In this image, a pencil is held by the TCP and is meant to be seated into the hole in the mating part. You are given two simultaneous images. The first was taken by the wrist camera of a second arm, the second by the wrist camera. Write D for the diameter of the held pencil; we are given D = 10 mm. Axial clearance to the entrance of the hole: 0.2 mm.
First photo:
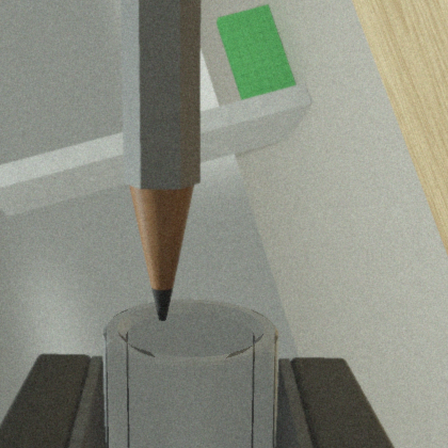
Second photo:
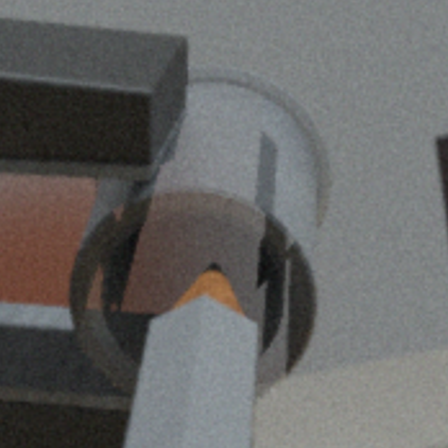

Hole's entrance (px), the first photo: (190, 327)
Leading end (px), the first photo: (162, 319)
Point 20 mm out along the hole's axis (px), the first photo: (190, 177)
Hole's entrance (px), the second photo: (190, 304)
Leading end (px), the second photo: (215, 267)
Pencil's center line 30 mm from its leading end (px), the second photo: (196, 410)
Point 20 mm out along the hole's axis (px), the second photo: (175, 396)
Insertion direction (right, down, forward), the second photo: [0.20, -0.33, 0.92]
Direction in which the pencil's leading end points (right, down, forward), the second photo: [0.20, -0.33, 0.92]
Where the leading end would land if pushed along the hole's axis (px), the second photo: (215, 267)
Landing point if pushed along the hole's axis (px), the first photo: (162, 320)
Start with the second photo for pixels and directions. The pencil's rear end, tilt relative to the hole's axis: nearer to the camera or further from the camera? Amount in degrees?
0°
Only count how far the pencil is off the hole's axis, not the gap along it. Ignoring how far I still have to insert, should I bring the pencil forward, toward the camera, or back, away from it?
I should bring it back.
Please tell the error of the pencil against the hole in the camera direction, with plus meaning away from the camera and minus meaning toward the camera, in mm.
-4.0 mm
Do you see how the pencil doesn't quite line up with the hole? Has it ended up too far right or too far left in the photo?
It's ended up too far right.
